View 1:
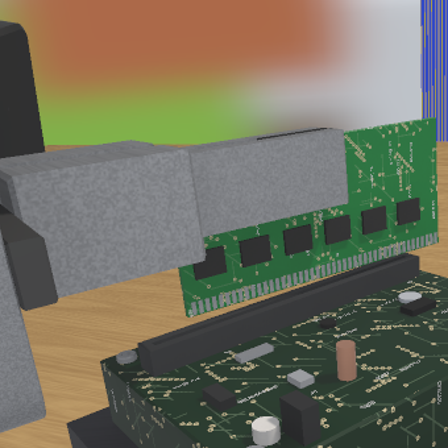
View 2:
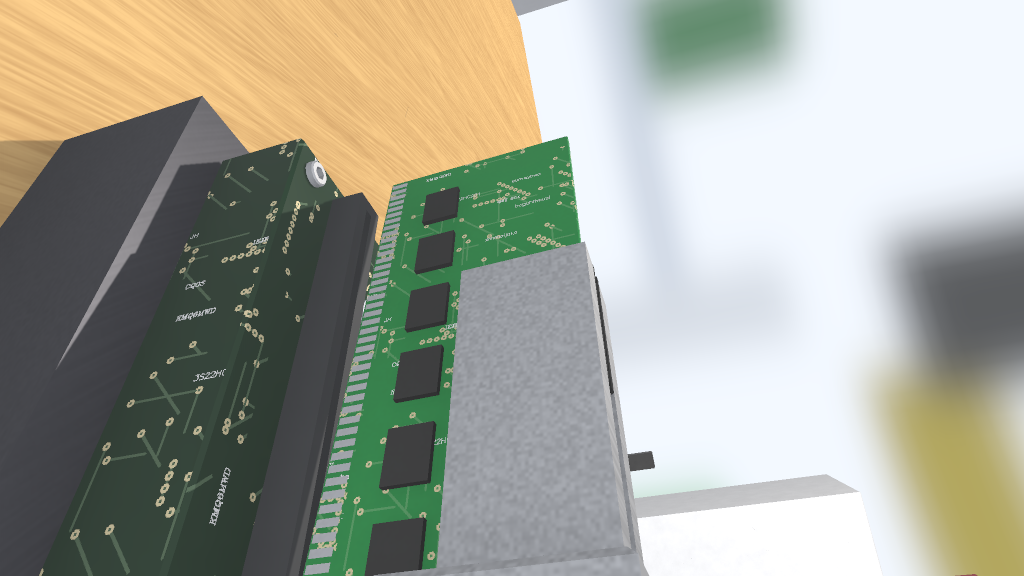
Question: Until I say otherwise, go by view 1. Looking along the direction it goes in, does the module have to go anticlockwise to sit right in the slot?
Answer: Yes
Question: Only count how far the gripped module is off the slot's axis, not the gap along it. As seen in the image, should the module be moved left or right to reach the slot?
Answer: Left
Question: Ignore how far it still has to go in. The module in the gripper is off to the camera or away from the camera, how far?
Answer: Away from the camera, 7 mm.
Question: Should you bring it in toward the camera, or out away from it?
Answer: In toward the camera
